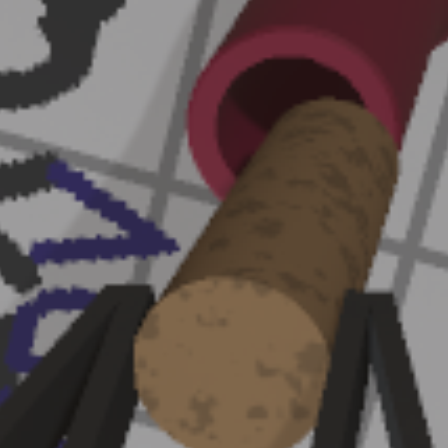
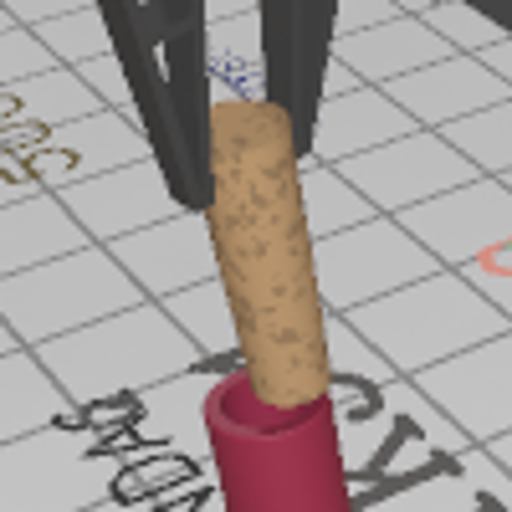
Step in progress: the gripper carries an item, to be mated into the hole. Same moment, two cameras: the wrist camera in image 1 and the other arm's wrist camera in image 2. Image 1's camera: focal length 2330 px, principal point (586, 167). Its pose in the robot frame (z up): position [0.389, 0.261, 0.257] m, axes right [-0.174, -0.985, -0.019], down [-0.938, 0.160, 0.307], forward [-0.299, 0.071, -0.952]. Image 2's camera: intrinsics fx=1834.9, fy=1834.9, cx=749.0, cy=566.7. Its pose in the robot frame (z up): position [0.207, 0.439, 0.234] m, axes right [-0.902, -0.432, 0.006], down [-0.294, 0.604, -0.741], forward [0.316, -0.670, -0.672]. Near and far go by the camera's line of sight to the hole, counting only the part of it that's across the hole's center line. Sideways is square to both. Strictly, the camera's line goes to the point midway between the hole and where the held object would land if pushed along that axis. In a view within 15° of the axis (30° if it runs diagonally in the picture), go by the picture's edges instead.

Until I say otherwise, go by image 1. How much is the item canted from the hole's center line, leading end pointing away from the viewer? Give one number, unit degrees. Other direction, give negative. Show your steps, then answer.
If it were straight, the item would be seen about 19° from end-on
It's seen about 21° from end-on
Its rear end leans 21 - 19 = 2° away from the viewer, so its leading end points toward the viewer
Final answer: -2

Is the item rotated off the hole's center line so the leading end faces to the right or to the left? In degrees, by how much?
right, 1°

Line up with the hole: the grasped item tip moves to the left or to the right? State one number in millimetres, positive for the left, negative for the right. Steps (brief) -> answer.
Leading end at (331, 164), hole at (293, 130)
Gap along the axis ≈ 1.9 mm
Pushed straight in, it lands at (334, 156)
Its miss has a component of 48.0 px to the right
Scale that way ≈ 13.42 px/mm
Offset = 48.0 / 13.42 = 3.6 mm
Final answer: 3.6
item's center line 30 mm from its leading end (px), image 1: (255, 322)
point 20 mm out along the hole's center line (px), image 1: (251, 218)
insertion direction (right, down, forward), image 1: [0.02, -0.31, 0.95]
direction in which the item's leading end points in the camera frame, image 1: [0.05, -0.33, 0.94]
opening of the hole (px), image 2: (266, 399)
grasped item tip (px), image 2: (291, 381)
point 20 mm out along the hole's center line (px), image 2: (237, 266)
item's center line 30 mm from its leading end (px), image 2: (248, 180)
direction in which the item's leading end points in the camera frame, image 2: [-0.01, 0.71, 0.70]
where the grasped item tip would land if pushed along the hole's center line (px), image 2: (294, 393)
